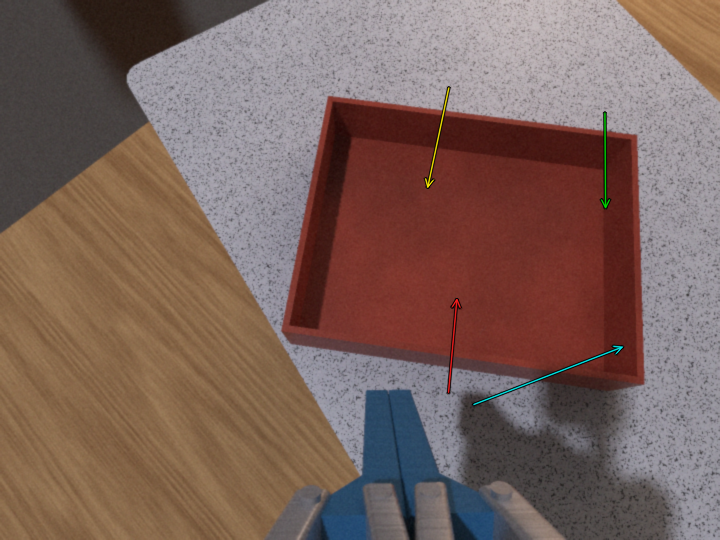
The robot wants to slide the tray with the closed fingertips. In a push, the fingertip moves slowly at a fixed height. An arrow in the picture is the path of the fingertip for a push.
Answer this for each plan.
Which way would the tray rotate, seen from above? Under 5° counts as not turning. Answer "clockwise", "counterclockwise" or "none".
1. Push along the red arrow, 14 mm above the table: none
